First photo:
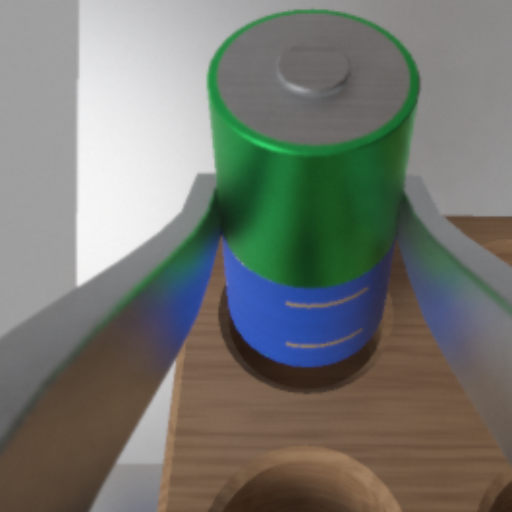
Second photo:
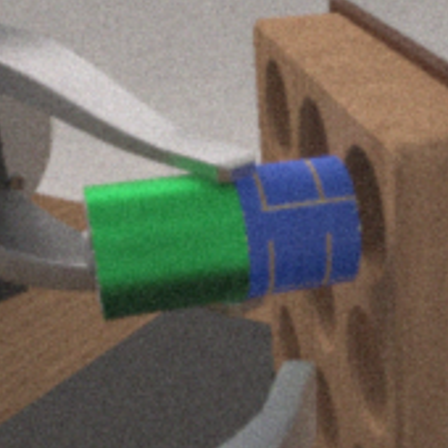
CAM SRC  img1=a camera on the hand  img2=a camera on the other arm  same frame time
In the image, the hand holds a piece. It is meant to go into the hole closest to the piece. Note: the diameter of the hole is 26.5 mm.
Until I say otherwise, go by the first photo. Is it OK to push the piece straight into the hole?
Yes. It's lined up and straight, so slide it straight in.
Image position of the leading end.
[306, 294]
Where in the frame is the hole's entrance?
[305, 309]
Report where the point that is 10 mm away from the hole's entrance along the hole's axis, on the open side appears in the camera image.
[306, 276]
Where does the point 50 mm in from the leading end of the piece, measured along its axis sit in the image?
[313, 73]
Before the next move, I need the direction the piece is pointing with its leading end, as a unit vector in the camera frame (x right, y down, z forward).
[0.00, 0.71, 0.70]
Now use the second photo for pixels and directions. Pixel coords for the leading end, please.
[343, 218]
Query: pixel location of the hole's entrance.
[363, 215]
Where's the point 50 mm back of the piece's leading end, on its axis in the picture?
[92, 254]
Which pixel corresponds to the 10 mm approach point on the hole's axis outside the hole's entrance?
[316, 222]
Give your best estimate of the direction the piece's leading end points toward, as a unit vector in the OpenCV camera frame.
[0.94, -0.15, 0.30]
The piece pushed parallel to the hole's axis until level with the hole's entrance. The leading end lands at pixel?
[363, 216]
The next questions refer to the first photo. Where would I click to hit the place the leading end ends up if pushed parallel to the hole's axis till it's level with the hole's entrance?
[306, 307]
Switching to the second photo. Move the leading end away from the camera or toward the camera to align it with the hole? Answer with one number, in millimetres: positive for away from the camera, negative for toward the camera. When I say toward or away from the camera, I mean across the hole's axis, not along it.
0
